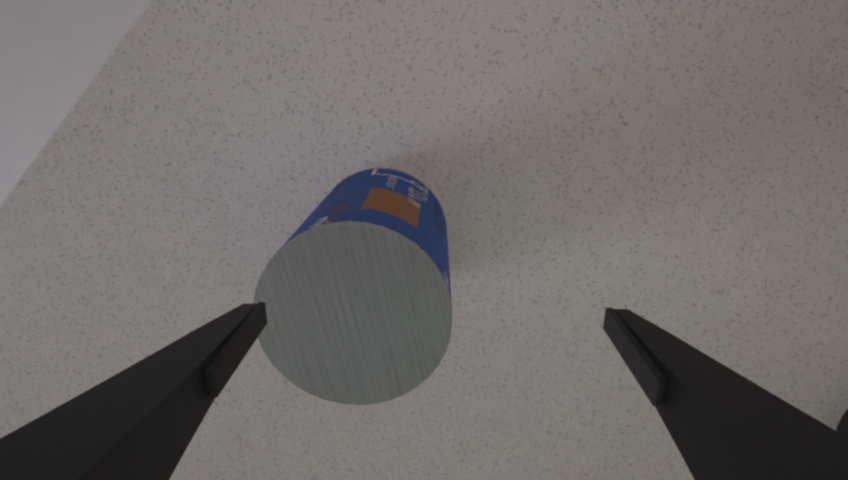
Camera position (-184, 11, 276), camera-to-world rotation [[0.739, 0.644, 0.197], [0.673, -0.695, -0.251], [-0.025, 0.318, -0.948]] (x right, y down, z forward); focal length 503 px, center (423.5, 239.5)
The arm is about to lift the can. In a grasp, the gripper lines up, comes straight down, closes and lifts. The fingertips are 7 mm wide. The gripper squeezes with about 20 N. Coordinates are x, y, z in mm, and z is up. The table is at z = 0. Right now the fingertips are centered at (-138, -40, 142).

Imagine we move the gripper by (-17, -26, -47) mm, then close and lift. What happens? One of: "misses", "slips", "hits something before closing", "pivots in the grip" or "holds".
holds

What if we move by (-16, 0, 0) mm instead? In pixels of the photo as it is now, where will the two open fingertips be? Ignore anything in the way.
(221, 277) and (565, 282)

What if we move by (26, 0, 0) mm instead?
(334, 364) and (660, 369)

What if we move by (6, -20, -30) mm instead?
(275, 320) and (548, 325)

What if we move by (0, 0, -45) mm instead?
(304, 259) and (566, 262)
